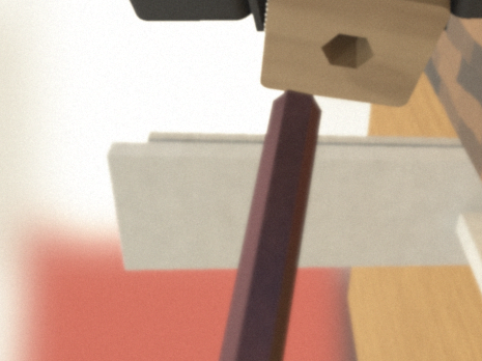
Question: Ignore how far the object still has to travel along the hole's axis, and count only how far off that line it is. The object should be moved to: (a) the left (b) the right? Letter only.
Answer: b
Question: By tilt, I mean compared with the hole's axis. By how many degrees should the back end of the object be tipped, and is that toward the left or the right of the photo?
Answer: 5°, toward the right.
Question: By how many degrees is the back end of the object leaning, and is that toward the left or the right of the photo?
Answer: 5°, toward the left.
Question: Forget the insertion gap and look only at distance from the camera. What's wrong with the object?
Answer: Too close to the camera.
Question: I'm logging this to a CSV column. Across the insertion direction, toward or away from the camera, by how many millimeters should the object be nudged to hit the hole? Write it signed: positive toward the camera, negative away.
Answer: -0.7
